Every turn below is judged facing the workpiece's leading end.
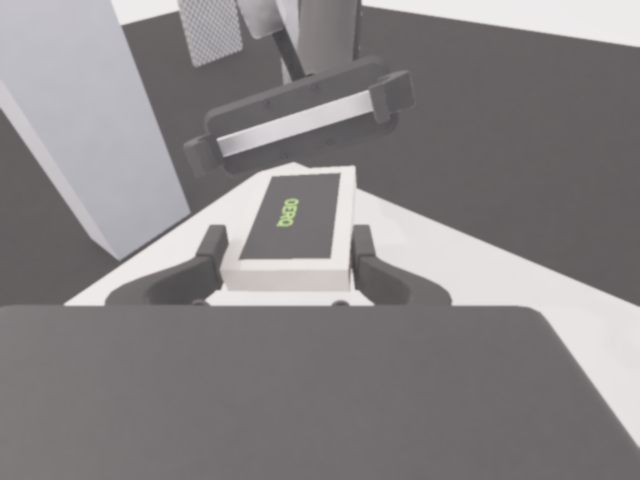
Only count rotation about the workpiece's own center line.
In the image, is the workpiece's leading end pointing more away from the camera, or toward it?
away
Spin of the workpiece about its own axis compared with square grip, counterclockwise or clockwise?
clockwise
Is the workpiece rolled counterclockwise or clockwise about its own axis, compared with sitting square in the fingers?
clockwise
